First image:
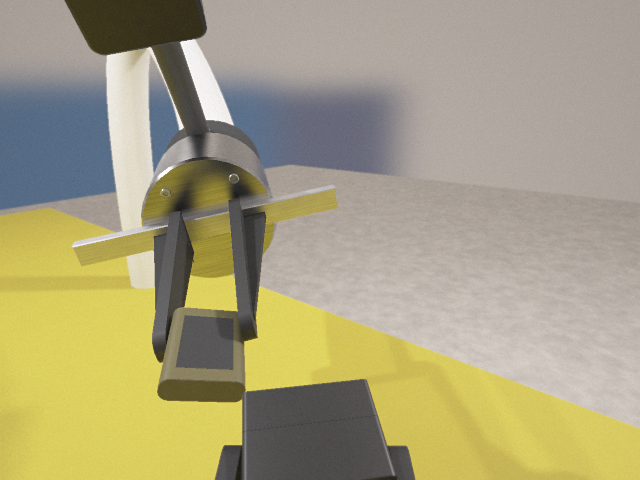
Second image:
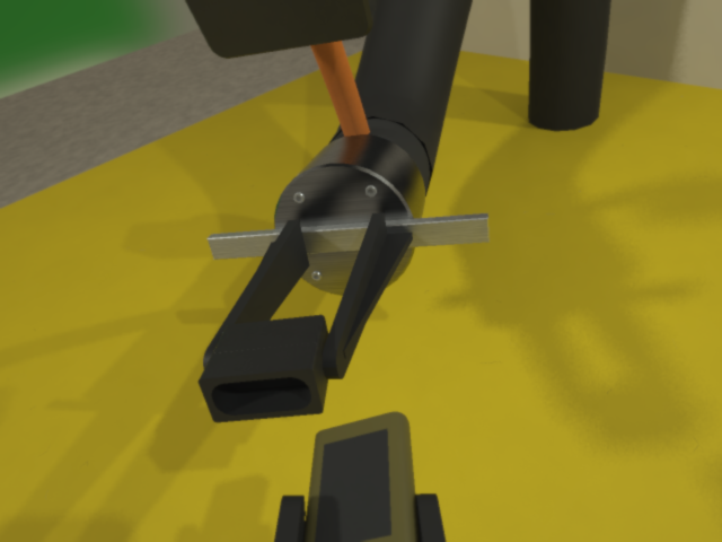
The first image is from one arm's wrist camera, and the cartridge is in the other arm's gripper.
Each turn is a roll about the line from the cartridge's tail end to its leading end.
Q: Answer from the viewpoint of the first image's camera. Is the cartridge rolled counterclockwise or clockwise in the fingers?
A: Clockwise

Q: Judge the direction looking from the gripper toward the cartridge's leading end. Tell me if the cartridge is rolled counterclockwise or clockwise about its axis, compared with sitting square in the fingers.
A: Counterclockwise

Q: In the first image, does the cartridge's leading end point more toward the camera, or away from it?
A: Toward

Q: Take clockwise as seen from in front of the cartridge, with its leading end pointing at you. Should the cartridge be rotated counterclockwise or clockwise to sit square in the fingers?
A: Counterclockwise

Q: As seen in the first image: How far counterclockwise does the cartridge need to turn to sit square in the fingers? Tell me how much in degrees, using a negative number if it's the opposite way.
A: 21.1
